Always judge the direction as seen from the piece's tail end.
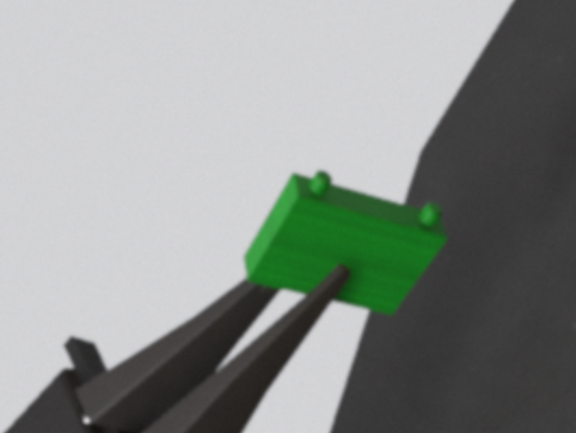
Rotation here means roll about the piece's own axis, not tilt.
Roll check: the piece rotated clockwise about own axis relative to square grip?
no
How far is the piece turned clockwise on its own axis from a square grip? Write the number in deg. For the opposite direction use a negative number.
-17
